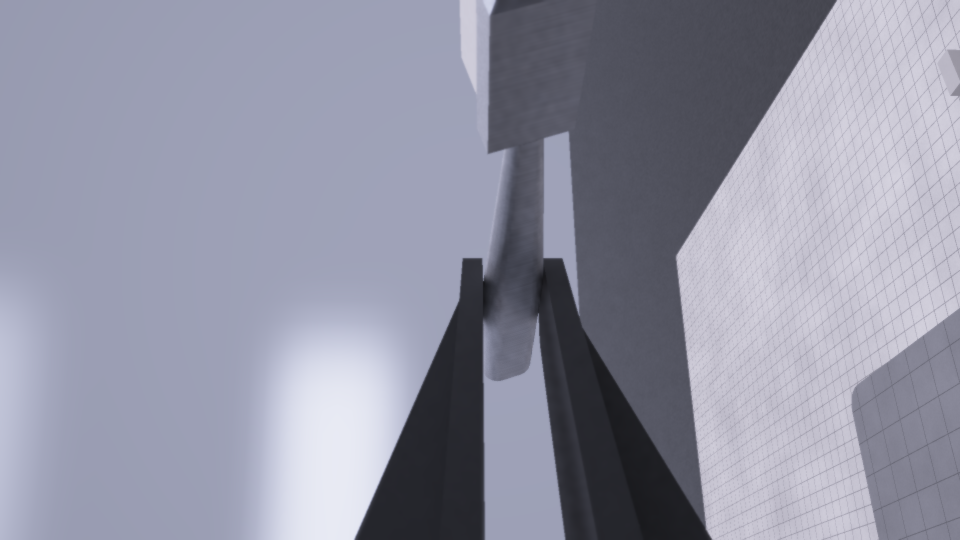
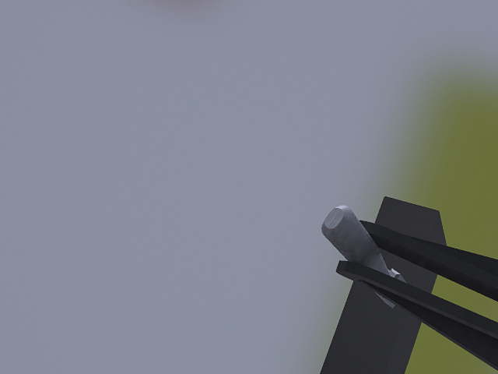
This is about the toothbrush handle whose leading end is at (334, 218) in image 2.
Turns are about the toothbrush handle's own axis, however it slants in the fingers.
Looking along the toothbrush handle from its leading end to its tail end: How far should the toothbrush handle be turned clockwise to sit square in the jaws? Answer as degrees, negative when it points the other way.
-18.4
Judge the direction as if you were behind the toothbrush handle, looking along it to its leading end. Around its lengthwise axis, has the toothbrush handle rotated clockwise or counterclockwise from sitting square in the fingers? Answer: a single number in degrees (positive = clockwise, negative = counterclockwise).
-18.4
